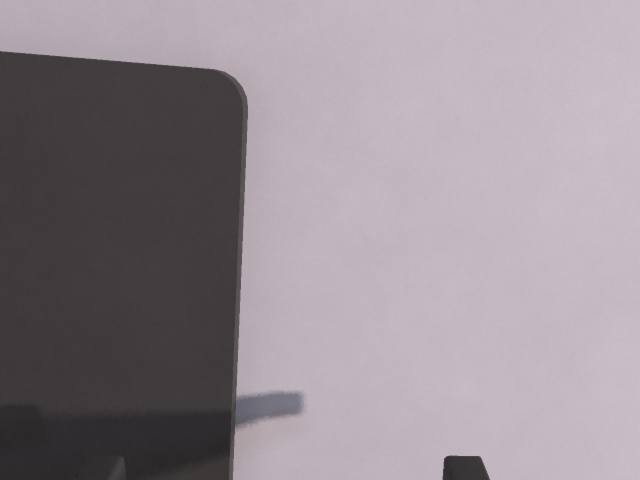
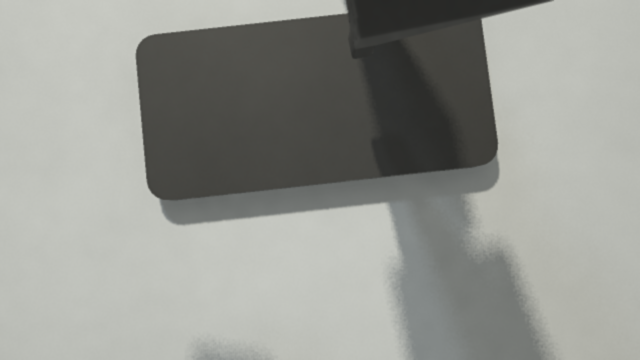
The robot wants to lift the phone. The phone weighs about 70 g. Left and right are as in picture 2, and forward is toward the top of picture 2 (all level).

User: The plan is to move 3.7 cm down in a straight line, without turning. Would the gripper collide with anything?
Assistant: Yes.
